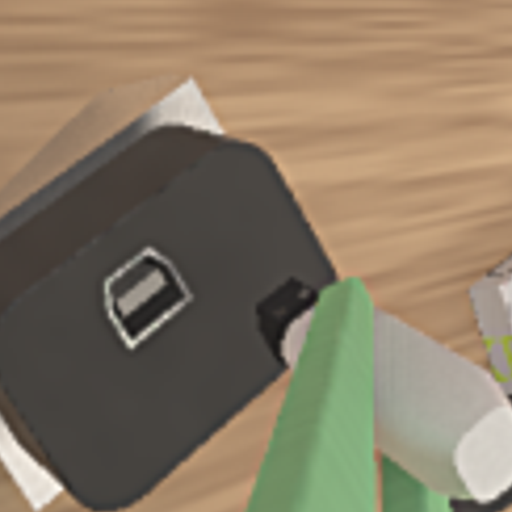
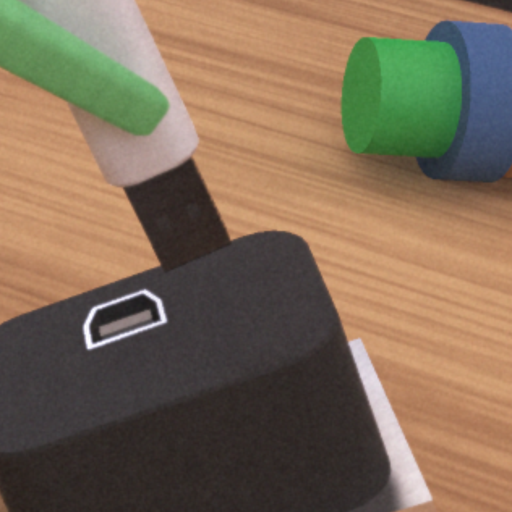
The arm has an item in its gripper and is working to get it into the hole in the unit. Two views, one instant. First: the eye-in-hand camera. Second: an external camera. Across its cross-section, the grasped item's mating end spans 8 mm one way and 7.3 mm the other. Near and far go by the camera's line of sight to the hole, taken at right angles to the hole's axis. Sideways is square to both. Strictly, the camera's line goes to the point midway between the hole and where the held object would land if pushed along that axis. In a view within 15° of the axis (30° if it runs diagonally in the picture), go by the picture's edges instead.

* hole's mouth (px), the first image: (143, 293)
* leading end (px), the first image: (287, 314)
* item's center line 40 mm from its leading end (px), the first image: (453, 426)
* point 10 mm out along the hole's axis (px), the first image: (176, 311)
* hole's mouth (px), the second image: (123, 317)
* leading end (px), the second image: (194, 244)
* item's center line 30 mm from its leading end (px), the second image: (83, 16)
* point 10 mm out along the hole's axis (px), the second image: (94, 247)
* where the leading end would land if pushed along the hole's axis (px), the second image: (224, 323)
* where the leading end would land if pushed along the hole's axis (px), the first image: (247, 295)

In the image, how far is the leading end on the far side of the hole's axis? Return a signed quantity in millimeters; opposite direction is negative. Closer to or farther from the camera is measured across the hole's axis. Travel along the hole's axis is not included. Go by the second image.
-9.8

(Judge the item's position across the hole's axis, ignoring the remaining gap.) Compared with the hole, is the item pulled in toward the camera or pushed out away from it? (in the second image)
Pulled in

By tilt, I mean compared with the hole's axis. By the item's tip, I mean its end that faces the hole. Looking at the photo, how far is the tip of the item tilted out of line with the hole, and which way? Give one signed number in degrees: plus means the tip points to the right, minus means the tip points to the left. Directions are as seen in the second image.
4.4°

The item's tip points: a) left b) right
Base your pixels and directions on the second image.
b

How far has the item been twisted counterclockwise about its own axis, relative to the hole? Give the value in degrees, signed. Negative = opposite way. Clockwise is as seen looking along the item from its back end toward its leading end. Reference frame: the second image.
0.0

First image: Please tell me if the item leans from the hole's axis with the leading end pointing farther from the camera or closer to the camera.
farther

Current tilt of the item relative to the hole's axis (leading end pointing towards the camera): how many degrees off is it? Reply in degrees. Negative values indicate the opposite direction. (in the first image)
-1.9
